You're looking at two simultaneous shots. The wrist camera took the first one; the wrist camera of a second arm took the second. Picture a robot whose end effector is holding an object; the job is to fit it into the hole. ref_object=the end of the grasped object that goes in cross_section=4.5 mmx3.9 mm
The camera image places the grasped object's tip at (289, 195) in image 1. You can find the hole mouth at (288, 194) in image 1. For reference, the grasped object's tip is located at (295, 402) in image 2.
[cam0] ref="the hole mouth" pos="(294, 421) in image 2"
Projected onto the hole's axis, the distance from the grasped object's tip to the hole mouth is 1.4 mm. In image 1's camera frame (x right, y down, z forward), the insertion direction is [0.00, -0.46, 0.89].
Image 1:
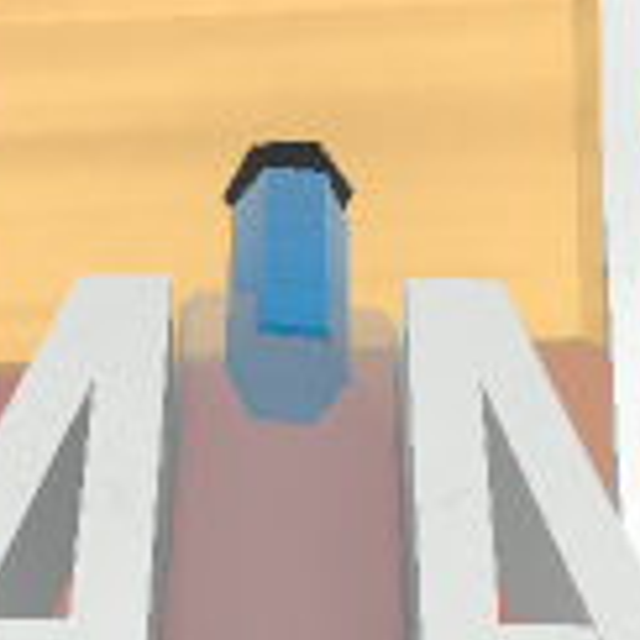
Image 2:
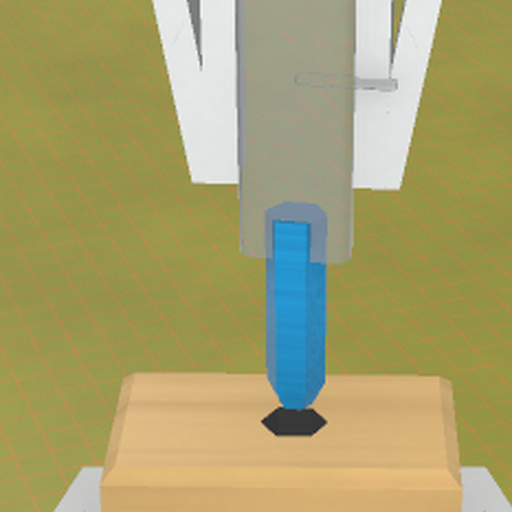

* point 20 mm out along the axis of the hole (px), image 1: (284, 433)
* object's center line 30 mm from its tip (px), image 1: (284, 580)
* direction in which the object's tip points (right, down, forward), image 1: [0.00, -0.46, 0.89]
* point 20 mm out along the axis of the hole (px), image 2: (294, 171)
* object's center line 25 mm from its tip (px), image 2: (296, 79)
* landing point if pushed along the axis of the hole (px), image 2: (295, 418)
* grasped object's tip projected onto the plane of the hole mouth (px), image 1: (290, 180)
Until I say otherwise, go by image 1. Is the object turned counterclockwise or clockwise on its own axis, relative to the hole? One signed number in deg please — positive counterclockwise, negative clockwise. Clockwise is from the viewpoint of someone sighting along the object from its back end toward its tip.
-10
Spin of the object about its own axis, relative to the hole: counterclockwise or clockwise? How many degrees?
clockwise, 10°
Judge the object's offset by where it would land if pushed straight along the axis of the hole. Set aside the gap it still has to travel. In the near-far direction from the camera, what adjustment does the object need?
Move it farther from the camera.
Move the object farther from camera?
Yes
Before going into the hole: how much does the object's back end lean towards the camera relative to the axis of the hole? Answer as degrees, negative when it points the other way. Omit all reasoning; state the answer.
0
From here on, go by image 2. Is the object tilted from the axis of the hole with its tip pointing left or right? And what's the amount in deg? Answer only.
0°
